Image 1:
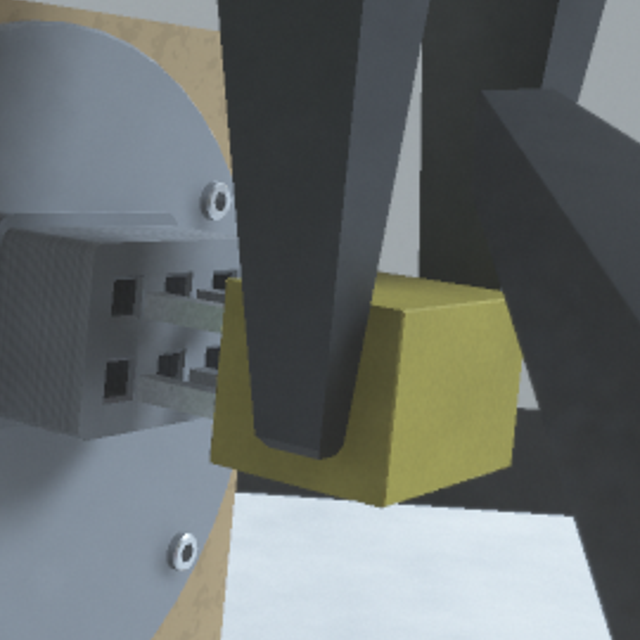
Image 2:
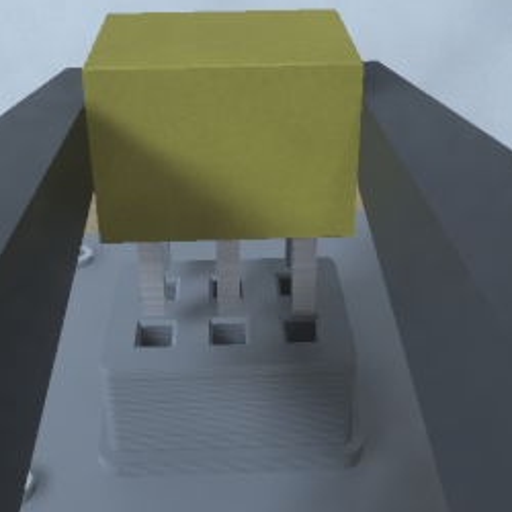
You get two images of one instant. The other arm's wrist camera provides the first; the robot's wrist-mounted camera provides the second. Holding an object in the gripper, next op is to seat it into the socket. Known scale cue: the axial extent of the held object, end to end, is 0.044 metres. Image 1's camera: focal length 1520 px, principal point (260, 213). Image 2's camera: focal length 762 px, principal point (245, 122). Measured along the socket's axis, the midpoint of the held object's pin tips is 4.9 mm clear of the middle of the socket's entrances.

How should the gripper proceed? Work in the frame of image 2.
It's lined up and straight, so slide it straight in.

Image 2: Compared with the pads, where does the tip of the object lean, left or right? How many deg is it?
0°
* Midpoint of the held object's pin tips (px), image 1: (199, 340)
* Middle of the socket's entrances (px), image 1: (174, 333)
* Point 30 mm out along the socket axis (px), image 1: (341, 368)
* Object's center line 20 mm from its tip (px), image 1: (310, 363)
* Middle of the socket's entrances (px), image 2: (228, 307)
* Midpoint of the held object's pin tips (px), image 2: (228, 283)
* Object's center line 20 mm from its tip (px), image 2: (226, 180)
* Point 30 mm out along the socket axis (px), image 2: (224, 152)
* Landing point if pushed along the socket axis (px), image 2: (229, 306)
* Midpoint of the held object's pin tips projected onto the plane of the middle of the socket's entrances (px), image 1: (173, 334)

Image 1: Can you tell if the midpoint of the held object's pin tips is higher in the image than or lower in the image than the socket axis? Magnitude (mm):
0 mm
